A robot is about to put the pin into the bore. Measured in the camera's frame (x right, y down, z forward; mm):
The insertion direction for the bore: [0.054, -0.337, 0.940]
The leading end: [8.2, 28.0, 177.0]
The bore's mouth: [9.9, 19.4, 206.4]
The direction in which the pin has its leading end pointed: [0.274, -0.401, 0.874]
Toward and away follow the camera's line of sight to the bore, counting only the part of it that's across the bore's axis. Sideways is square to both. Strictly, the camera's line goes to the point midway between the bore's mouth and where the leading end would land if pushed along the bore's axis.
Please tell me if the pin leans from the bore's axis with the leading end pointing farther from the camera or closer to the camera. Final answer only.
closer

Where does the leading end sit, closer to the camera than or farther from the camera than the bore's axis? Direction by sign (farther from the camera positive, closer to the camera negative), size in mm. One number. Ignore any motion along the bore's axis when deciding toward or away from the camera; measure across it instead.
-1.8

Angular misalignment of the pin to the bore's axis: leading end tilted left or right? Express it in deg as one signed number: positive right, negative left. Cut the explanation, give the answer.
13
